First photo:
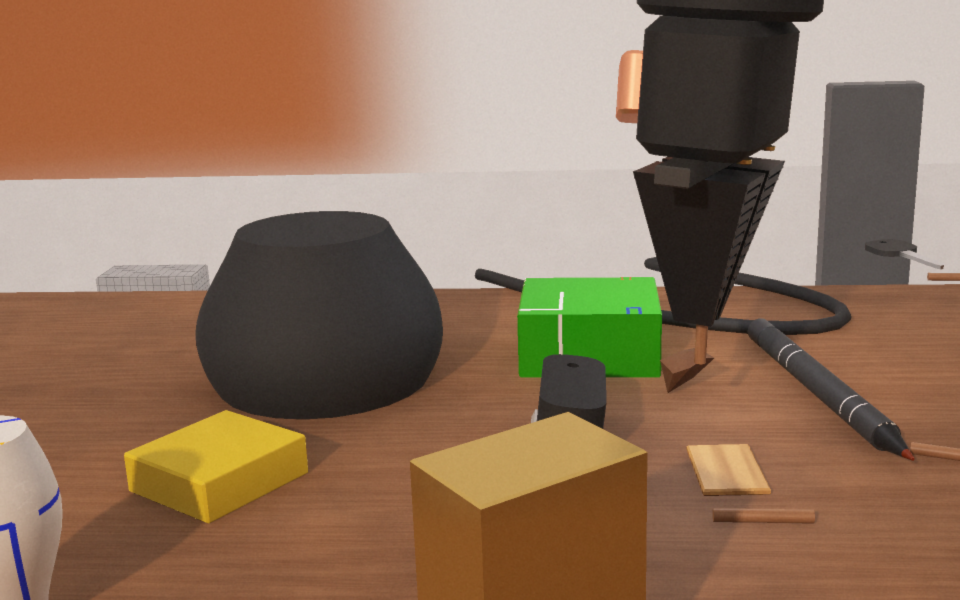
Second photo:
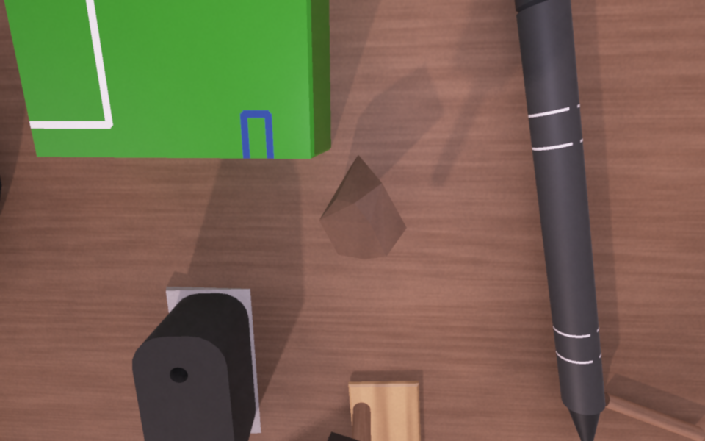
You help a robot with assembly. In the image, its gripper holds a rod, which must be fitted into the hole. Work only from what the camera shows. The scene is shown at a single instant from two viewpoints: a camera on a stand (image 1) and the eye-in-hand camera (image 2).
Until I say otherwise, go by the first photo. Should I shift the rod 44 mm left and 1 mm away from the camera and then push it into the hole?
No. Tilt the rod's tail end 4.7 degrees right, pivoting on its leading end. Then make that move, and guide it straight in.
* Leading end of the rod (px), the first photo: [699, 362]
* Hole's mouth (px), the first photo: [572, 365]
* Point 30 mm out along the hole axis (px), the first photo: [582, 284]
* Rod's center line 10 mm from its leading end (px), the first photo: [701, 334]
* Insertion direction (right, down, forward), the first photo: [-0.08, 0.95, 0.31]
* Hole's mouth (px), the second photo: [178, 375]
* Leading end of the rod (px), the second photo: [361, 410]
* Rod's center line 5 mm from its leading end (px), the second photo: [361, 427]
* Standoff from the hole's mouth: 8 mm
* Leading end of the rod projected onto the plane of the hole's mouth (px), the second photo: [359, 386]
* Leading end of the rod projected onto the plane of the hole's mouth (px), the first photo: [696, 383]

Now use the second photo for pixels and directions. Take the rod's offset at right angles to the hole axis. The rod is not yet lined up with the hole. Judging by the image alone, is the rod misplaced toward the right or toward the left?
Toward the right

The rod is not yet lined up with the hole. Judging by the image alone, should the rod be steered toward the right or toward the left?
Toward the left
